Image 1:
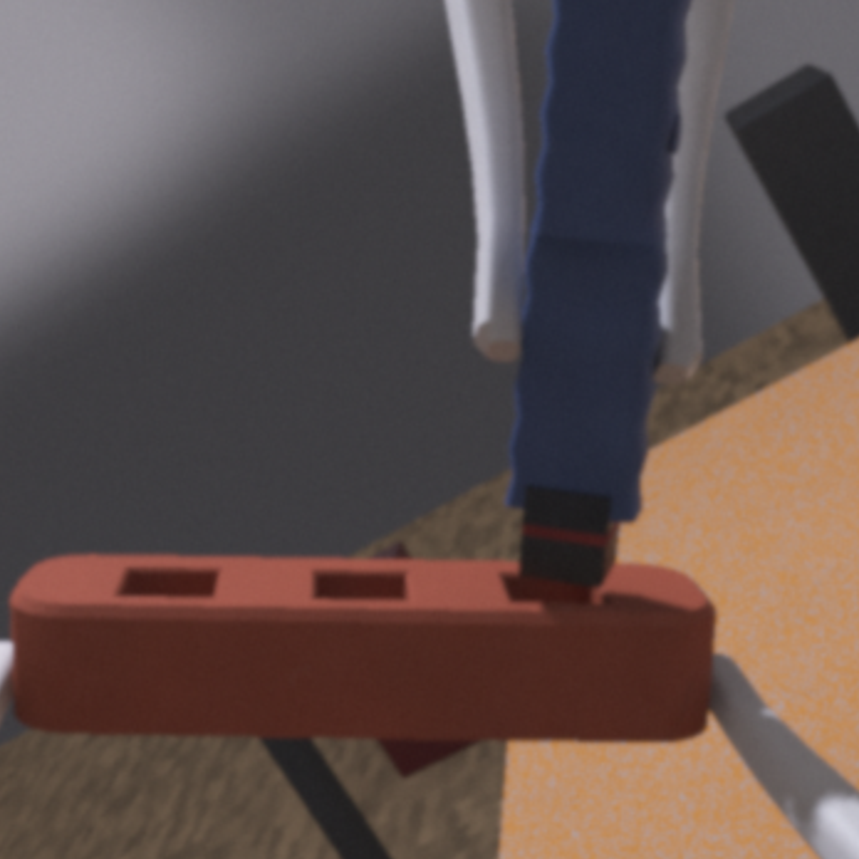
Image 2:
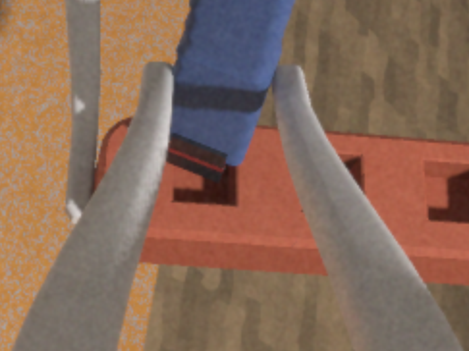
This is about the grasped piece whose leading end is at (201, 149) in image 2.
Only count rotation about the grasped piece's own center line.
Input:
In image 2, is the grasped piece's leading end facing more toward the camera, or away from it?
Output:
Away
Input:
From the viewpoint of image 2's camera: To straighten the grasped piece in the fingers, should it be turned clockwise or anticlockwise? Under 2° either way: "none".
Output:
Anticlockwise
